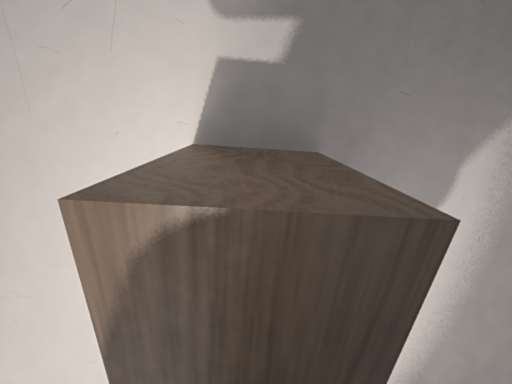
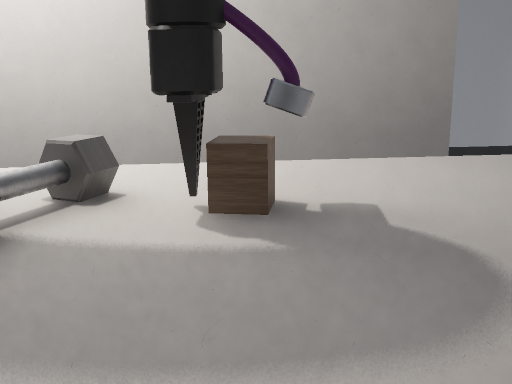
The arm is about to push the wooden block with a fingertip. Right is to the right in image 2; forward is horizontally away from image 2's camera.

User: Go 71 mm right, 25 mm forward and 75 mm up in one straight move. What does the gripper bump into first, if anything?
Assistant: The wooden block
